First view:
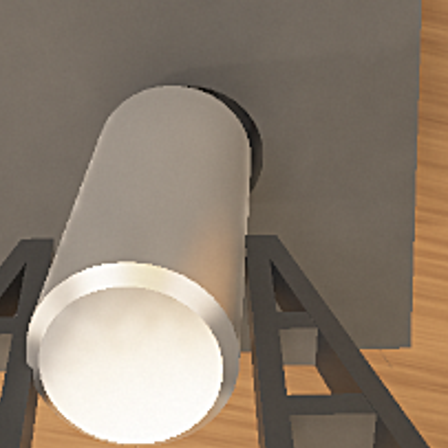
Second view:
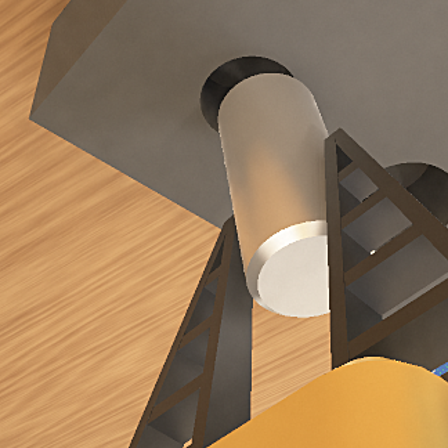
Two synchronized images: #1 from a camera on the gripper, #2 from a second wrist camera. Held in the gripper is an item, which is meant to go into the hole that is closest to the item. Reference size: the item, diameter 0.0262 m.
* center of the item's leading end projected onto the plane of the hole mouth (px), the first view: (176, 138)
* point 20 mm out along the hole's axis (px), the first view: (185, 208)
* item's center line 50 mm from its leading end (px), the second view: (302, 238)
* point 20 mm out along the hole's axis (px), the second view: (257, 144)

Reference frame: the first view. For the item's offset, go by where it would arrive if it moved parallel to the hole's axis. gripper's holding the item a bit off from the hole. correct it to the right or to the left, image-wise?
to the right

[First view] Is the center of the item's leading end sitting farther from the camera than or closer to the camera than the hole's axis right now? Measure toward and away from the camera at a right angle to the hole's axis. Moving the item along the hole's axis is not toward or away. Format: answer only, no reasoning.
closer

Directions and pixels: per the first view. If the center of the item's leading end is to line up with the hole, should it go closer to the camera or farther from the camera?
farther

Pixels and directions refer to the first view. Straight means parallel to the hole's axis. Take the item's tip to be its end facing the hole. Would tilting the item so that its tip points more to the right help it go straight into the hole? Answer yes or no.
no

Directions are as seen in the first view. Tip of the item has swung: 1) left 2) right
2
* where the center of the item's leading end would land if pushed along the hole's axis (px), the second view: (264, 102)
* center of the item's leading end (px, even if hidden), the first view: (175, 151)
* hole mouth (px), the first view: (188, 155)
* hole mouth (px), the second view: (250, 100)

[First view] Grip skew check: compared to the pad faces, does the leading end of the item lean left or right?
right
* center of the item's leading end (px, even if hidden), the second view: (266, 113)
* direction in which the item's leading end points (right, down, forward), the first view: [0.05, -0.31, 0.95]
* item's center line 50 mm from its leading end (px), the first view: (141, 312)
